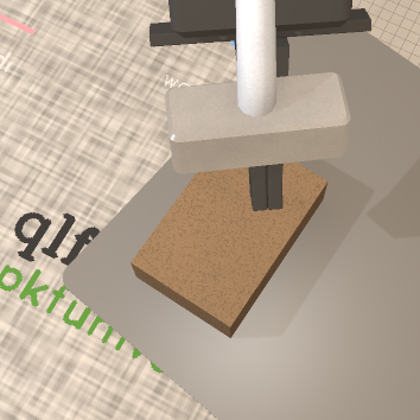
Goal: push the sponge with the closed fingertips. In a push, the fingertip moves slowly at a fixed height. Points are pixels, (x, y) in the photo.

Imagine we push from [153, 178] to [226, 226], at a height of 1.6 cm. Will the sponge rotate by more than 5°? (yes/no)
no
